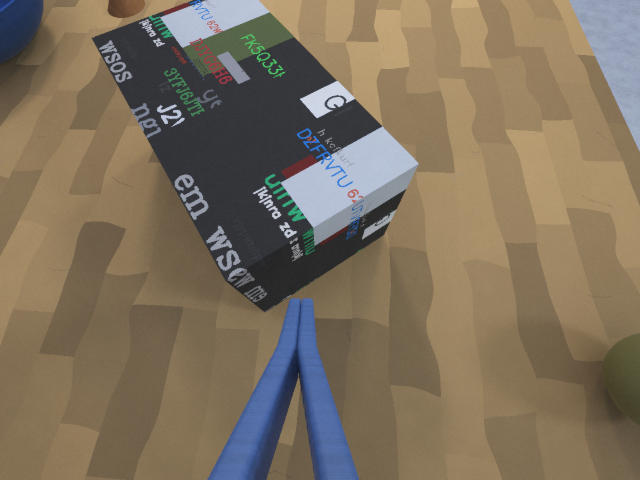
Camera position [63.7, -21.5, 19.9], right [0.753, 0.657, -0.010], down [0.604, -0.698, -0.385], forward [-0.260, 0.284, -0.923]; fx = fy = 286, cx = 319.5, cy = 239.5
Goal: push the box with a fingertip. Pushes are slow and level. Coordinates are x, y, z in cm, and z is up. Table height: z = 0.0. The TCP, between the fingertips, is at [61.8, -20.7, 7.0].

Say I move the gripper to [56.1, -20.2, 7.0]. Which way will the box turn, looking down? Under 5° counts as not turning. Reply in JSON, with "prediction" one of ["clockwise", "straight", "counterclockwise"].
{"prediction": "clockwise"}
